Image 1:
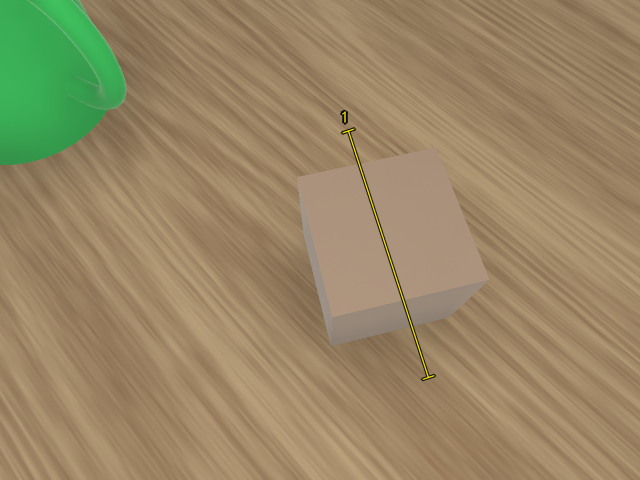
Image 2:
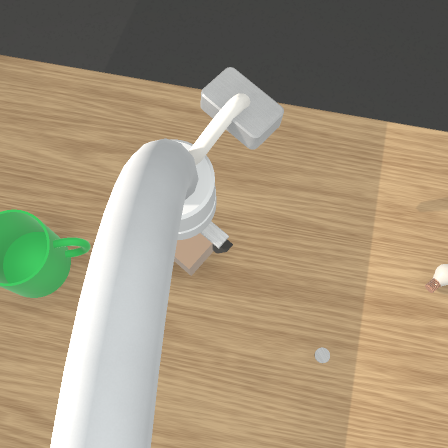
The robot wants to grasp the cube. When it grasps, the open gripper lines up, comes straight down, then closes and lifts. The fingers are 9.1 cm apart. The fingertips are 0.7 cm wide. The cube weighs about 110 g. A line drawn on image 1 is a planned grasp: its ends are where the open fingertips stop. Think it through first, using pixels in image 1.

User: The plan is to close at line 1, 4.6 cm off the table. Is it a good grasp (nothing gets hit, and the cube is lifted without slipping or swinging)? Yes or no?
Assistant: Open fingertips: (348, 130) and (428, 377)
Way in: clear.
The fingers overlap it by 0.5 cm from their tips.
Width at the pads: 4.9 cm
Once gripped, the pads press on it head-on.
Weight: about 110 g
Center of mass: (379, 253), 0.2 cm horizontally from the middle of where it's gripped
The pads can hold that.
Answer: Yes
